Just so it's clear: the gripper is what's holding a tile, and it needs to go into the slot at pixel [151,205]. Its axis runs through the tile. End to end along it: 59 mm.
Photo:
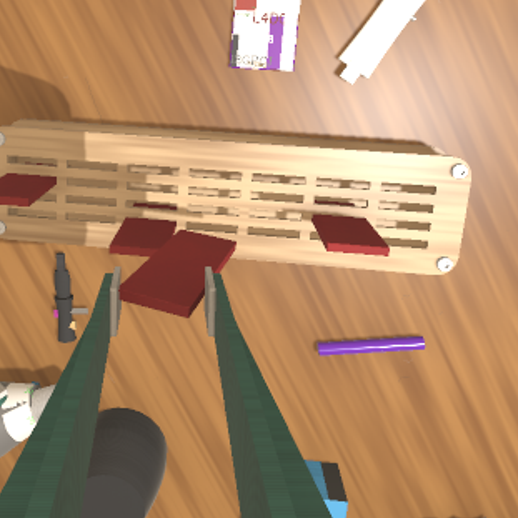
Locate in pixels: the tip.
[207, 239]

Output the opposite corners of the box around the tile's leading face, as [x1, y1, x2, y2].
[179, 228, 236, 249]

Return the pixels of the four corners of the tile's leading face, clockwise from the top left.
[180, 228], [236, 241], [235, 249], [179, 237]

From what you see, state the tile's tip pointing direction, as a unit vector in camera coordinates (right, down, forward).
[0.32, -0.17, 0.93]

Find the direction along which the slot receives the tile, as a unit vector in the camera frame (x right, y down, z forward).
[0.09, -0.20, 0.98]

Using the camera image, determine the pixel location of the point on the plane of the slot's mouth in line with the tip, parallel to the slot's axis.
[210, 215]

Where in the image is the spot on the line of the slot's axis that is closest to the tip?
[141, 227]

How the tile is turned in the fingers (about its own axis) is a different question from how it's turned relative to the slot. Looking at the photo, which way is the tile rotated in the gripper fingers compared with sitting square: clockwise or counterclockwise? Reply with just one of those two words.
clockwise

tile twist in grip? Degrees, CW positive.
+6°

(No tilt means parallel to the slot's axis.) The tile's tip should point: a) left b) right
a
